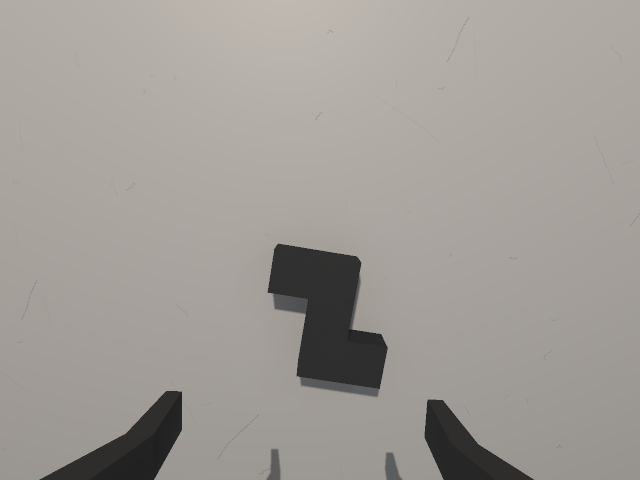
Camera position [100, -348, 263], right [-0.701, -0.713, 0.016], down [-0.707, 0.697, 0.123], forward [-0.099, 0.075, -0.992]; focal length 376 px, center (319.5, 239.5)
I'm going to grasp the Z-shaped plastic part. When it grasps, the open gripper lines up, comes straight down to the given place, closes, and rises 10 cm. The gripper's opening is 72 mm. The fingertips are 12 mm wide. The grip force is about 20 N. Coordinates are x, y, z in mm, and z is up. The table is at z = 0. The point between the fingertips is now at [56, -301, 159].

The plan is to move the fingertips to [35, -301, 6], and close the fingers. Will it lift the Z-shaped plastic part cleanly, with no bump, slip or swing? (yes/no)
yes
